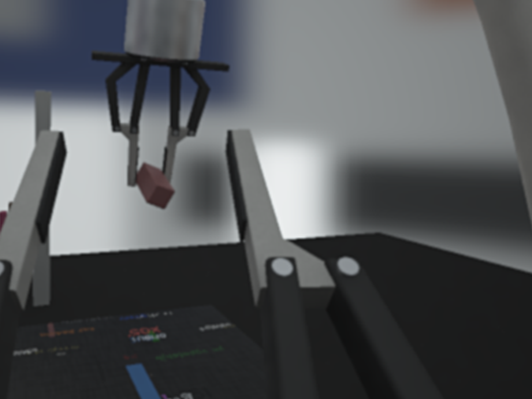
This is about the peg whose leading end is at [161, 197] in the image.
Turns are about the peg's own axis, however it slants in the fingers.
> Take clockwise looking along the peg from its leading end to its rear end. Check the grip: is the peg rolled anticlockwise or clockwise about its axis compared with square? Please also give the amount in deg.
24° clockwise
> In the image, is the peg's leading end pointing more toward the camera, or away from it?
Toward
